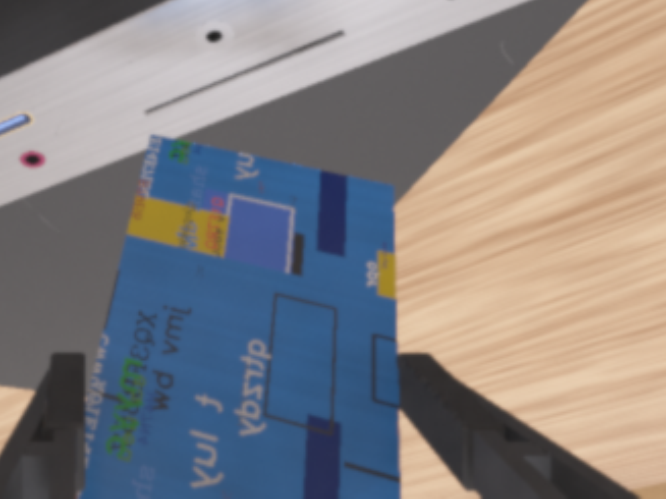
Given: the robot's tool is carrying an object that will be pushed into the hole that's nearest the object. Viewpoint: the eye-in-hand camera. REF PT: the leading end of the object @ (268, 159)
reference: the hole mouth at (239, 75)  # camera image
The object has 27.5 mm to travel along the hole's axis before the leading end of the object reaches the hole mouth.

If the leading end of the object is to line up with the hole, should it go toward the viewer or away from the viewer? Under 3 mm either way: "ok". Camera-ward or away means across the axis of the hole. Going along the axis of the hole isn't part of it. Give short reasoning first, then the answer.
Tip at (268, 159), hole at (239, 75)
Gap along the axis ≈ 27.5 mm
Pushed straight in, it lands at (246, 75)
Its miss has a component of 1.8 px away from the viewer
Scale that way ≈ 2.78 px/mm
Offset = 1.8 / 2.78 = 0.6 mm
Final answer: ok

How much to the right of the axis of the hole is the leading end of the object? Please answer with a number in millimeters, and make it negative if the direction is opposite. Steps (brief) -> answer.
Tip at (268, 159), hole at (239, 75)
Gap along the axis ≈ 27.5 mm
Pushed straight in, it lands at (246, 75)
Its miss has a component of 7.1 px to the right
Scale that way ≈ 3.98 px/mm
Offset = 7.1 / 3.98 = 1.8 mm
Final answer: 1.8

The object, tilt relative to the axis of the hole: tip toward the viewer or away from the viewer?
toward

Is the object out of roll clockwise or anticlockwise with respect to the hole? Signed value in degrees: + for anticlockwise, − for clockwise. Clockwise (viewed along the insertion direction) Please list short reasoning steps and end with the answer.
Across its tip, its midline runs from (156, 135) to (386, 184)
Matched to the hole, that would run from (168, 167) to (387, 149)
So it's rolled about 31° clockwise
Final answer: -31

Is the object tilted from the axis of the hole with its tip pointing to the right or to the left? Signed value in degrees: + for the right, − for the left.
17

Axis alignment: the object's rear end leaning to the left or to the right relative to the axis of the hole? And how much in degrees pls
left, 17°

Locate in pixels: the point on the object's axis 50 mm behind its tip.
(242, 395)

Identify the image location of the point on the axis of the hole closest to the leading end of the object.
(259, 159)
